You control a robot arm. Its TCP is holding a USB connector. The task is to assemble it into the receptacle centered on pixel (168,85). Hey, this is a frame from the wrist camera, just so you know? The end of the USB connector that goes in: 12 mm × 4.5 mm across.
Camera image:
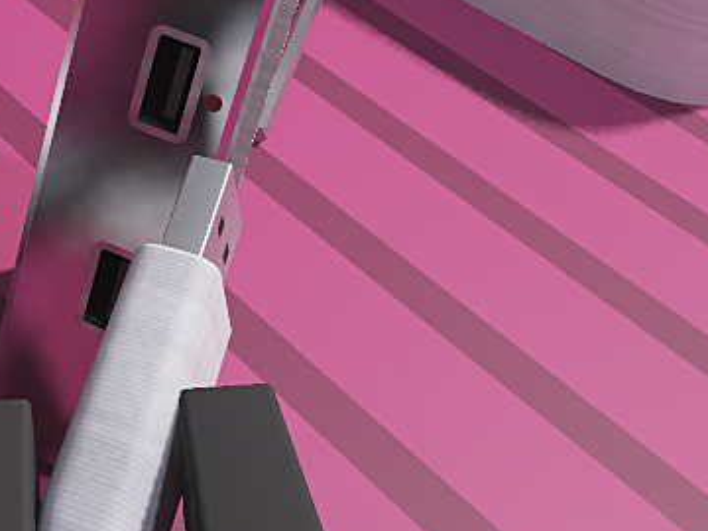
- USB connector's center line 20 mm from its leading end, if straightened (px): x=172, y=319
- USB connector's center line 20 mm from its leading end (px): x=160, y=359
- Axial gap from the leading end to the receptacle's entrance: 3 mm

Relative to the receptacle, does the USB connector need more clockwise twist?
Yes.

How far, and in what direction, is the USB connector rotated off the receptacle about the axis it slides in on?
15 degrees counterclockwise
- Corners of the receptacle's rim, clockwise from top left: x=160, y=32, x=202, y=48, x=176, y=135, x=136, y=120
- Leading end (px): x=218, y=190

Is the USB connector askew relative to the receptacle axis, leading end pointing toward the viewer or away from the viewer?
Toward
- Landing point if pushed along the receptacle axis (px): x=224, y=171

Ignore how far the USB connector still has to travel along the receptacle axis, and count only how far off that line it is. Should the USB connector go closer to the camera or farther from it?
Closer
